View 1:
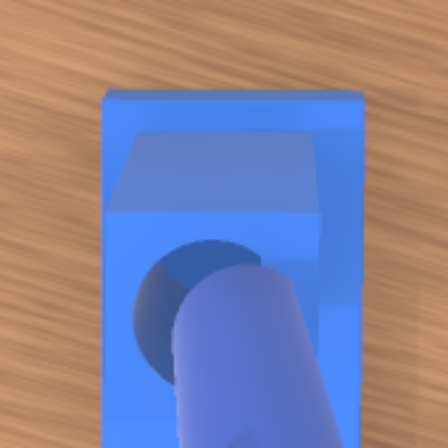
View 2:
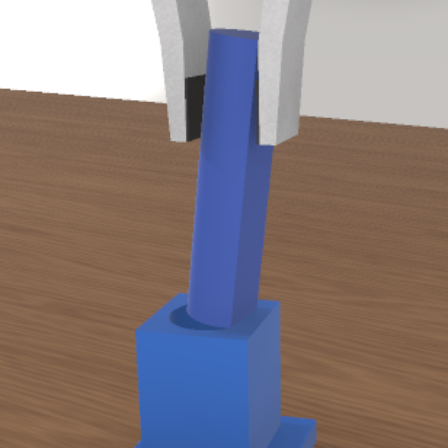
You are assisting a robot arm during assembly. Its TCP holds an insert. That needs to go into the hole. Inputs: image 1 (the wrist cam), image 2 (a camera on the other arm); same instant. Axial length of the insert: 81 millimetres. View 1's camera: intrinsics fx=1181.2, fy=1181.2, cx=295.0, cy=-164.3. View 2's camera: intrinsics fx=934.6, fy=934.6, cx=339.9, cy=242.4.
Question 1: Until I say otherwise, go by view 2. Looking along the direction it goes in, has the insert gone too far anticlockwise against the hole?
No
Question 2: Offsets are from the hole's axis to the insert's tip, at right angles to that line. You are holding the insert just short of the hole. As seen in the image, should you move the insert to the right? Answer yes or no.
No
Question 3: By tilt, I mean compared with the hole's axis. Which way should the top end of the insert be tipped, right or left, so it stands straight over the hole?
It should be tipped left.
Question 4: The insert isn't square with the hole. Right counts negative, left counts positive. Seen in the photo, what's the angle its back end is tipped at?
-6°
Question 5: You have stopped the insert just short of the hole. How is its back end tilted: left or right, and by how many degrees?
Right, 6°
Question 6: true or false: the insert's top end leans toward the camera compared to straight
true
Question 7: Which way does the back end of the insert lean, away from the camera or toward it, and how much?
Toward the camera, 2 degrees.
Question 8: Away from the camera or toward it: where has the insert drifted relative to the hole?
Toward it
